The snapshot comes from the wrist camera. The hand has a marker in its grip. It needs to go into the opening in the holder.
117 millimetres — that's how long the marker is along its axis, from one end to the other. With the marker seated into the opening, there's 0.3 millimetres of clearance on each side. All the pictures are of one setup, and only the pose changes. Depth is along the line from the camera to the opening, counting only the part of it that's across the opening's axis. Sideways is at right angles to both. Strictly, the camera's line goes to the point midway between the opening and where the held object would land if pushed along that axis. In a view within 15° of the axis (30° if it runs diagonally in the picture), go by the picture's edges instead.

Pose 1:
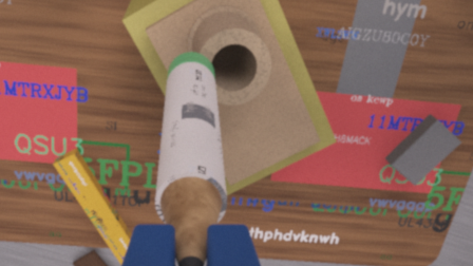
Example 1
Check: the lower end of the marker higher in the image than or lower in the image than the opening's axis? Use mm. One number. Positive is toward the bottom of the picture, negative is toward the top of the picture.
-0.2
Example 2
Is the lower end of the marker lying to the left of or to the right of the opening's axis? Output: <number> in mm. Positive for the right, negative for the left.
-16.6
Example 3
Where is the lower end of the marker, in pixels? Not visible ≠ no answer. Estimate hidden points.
(191,74)

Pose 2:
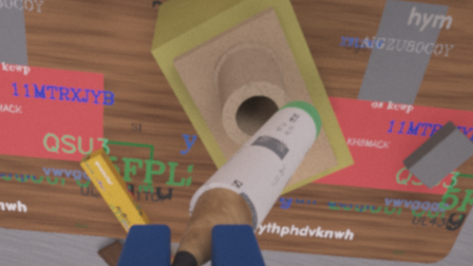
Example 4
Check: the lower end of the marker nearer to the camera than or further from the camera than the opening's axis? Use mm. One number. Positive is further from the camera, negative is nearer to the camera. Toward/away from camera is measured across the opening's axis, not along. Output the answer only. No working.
-0.8
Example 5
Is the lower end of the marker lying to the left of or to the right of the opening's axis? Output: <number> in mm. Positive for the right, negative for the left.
14.0
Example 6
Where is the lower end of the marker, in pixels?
(298,123)

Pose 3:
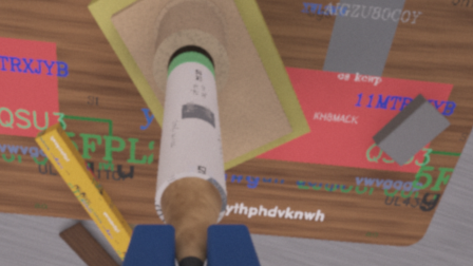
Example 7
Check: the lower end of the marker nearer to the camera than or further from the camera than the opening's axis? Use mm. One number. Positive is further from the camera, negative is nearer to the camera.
0.0
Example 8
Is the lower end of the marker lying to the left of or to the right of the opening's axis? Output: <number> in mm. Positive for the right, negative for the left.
0.0
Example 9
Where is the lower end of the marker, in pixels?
(191,74)

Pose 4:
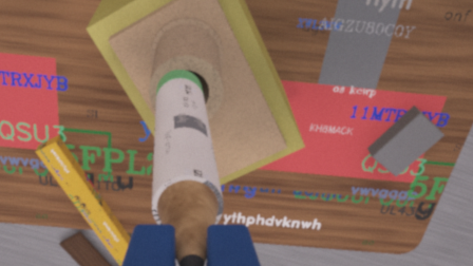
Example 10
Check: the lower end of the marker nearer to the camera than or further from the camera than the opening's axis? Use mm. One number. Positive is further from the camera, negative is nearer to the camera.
-3.0
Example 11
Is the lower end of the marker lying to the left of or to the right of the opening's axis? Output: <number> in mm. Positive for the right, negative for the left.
-2.6
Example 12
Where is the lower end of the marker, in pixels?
(179,91)

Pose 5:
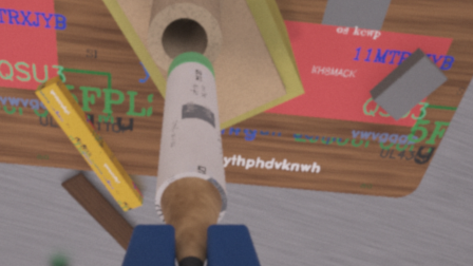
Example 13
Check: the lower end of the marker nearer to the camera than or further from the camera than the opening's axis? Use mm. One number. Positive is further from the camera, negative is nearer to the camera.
4.5
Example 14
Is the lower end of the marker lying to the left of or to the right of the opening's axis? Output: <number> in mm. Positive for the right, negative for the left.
2.8
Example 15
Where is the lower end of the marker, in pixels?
(191,74)

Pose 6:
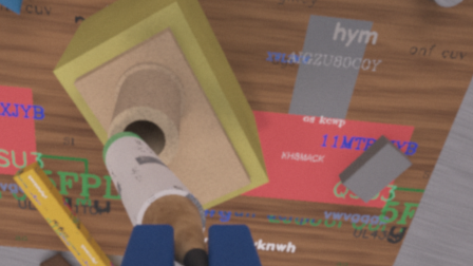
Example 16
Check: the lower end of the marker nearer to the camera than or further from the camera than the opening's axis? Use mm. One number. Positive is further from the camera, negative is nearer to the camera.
1.9
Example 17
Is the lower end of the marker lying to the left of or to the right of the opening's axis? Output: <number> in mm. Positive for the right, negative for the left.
-6.2
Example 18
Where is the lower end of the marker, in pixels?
(124,153)

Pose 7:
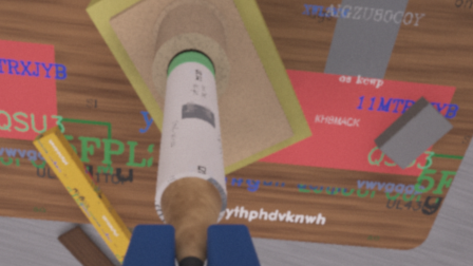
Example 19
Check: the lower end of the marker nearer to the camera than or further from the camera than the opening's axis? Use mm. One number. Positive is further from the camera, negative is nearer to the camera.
0.1
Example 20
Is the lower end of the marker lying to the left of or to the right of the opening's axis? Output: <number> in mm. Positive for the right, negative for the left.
0.0
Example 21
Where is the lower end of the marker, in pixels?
(191,74)
